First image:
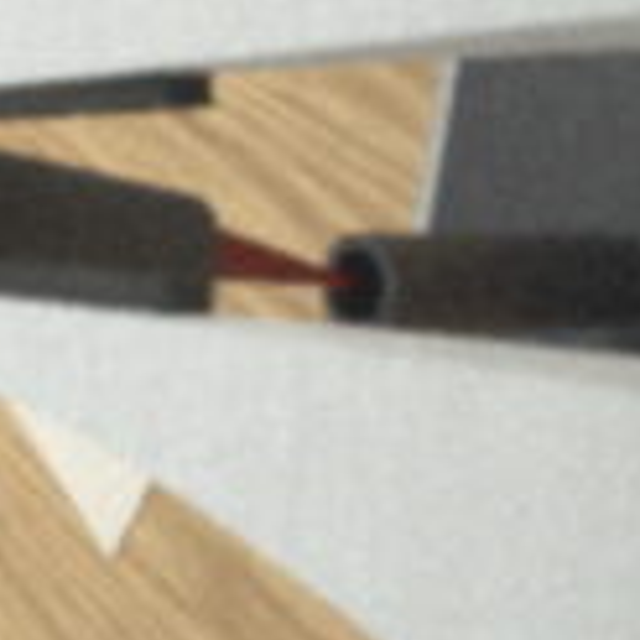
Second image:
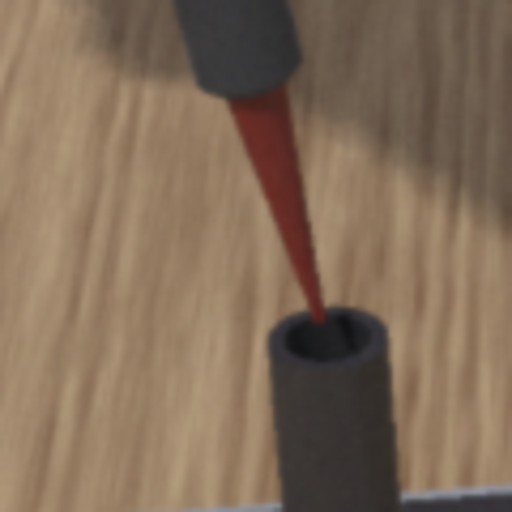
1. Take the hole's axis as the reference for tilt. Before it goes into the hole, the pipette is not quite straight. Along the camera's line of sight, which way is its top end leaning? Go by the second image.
Away from the camera
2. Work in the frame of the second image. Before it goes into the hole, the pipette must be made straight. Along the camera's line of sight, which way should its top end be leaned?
Toward the camera
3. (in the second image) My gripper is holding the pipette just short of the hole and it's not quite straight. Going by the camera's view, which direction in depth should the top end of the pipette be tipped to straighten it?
Toward the camera
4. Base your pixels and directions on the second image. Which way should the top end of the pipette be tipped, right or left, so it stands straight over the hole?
It should be tipped right.
